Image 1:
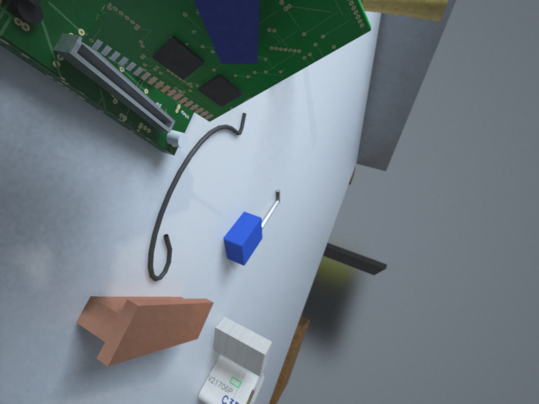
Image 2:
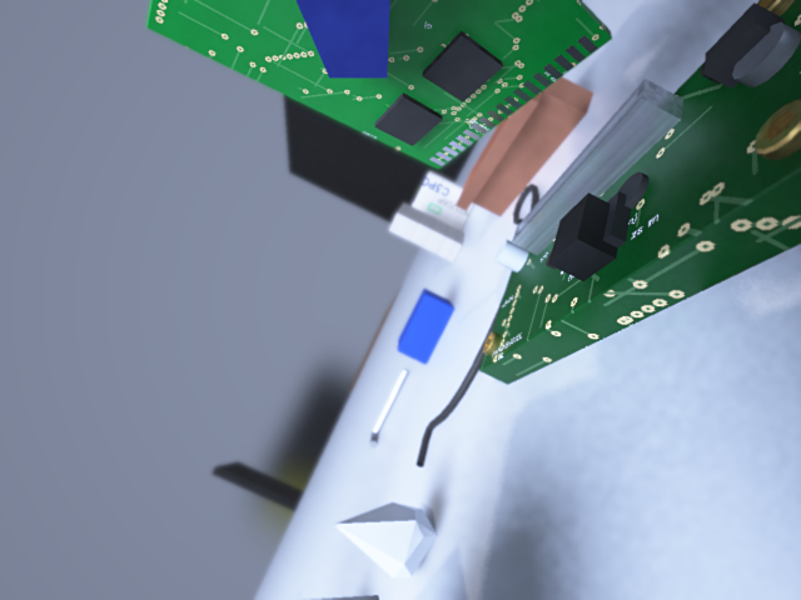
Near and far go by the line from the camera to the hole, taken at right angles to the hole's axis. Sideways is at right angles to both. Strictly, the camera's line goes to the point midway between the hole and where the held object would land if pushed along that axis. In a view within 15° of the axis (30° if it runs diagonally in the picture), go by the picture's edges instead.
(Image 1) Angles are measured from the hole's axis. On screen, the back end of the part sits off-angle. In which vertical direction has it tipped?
Up
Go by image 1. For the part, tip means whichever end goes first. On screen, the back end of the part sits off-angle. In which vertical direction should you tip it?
Down
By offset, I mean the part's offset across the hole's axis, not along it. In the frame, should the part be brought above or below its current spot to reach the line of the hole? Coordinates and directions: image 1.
Below
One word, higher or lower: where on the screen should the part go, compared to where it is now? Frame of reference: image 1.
lower
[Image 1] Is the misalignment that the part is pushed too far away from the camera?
No
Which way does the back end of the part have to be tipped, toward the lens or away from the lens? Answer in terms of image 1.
Away from the lens
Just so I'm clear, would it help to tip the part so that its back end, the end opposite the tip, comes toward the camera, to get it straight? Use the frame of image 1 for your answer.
No
